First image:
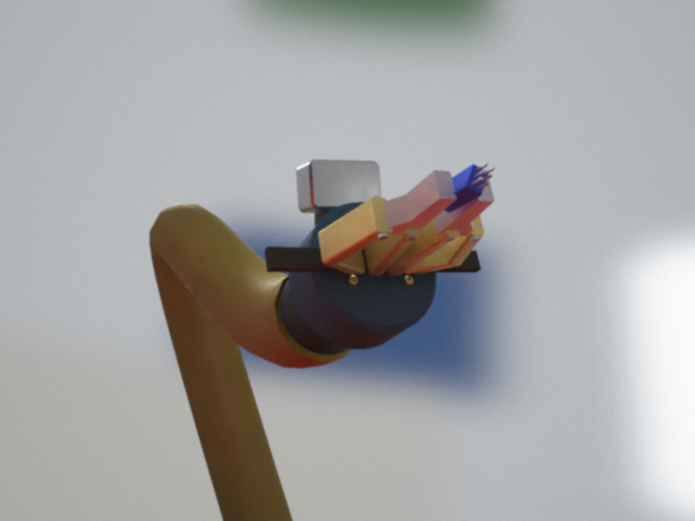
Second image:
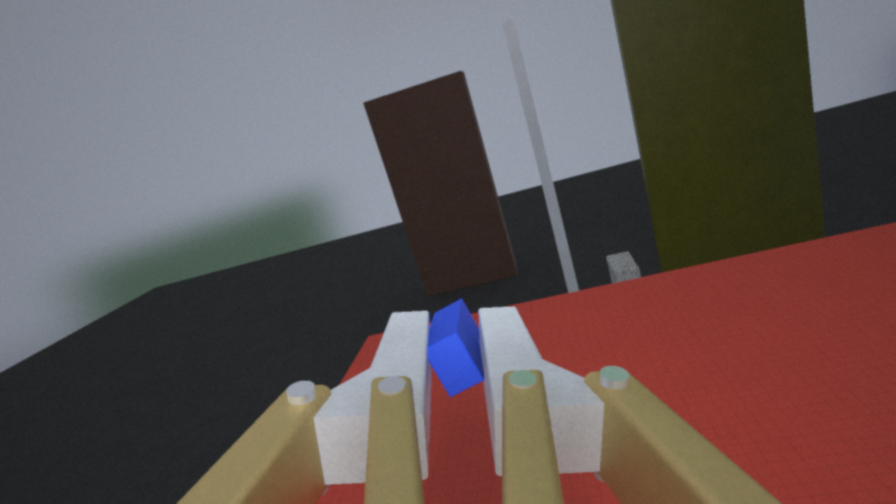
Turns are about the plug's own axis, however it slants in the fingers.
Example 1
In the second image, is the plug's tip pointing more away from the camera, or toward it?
away

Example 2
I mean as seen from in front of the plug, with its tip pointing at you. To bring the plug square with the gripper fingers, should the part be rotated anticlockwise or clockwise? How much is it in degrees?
anticlockwise, 27°

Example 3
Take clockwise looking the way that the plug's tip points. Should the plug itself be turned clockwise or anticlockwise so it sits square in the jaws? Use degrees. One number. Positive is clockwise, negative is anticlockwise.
27

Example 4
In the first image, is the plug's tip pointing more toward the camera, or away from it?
toward
